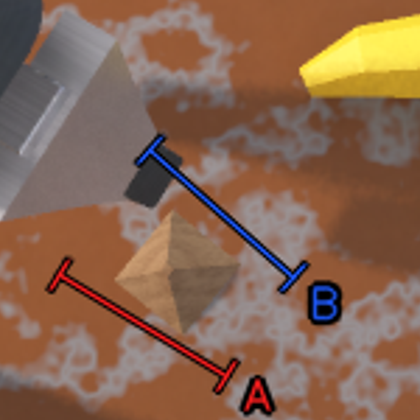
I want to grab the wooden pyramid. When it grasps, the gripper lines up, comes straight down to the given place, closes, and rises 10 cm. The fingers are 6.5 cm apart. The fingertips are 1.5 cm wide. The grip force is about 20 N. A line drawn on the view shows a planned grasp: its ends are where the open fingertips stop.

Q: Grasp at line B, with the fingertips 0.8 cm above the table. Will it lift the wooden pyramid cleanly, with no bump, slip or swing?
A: No.
